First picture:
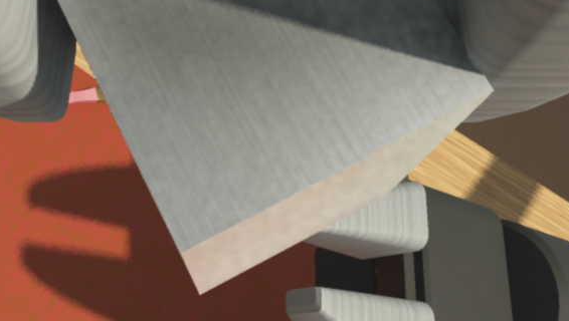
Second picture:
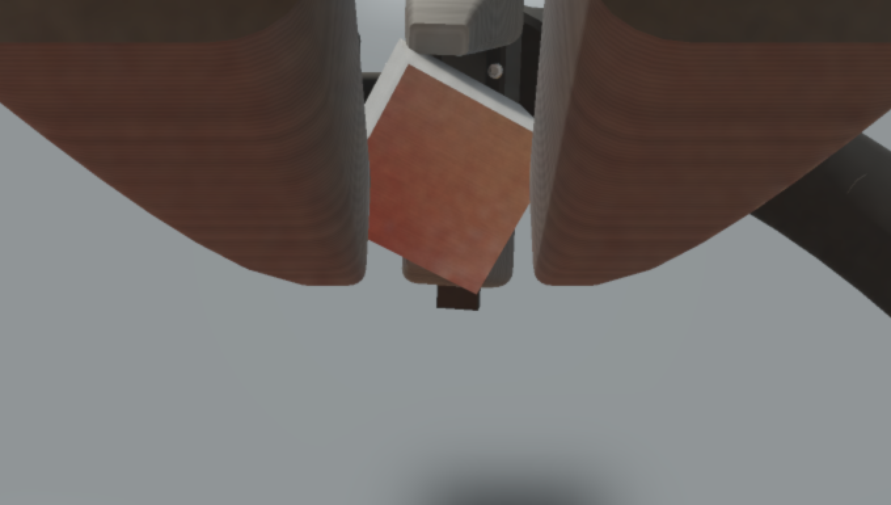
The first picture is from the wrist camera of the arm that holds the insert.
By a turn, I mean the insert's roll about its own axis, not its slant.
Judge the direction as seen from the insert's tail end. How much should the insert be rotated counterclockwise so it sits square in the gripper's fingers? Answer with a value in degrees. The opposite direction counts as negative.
-28
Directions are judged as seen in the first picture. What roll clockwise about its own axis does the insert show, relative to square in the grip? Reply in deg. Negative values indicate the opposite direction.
-28
